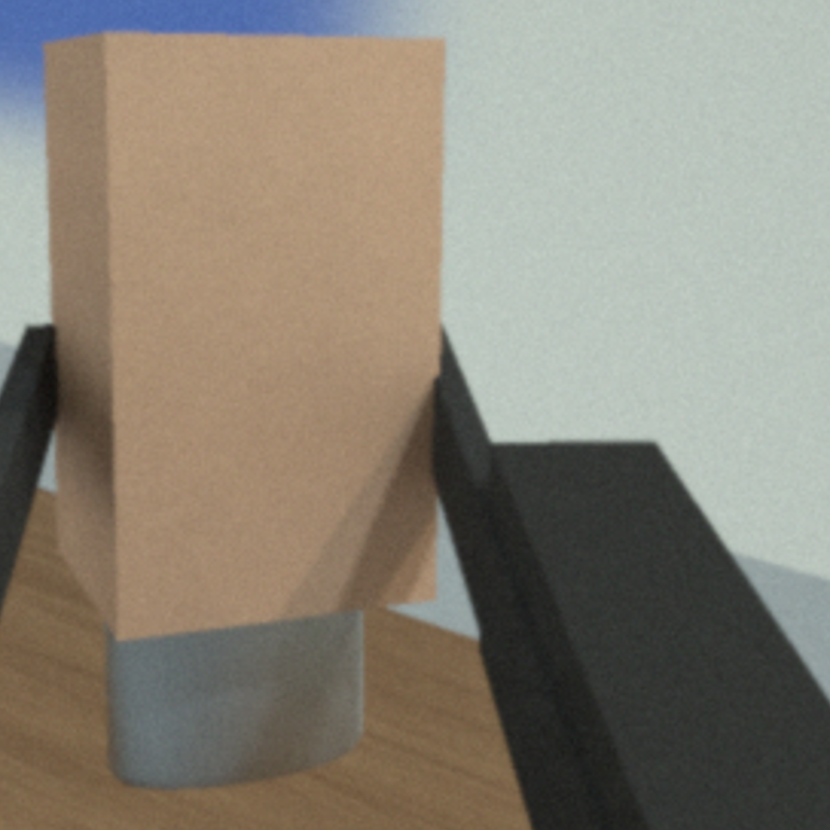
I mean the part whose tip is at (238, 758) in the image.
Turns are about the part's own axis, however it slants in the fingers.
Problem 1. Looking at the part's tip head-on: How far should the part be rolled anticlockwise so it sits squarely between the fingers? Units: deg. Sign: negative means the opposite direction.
17
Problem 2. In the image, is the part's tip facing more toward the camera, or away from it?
Away
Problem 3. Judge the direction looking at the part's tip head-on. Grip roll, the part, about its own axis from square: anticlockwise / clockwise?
Clockwise
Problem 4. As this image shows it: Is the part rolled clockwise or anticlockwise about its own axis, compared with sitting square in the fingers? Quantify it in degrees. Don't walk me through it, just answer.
17° anticlockwise
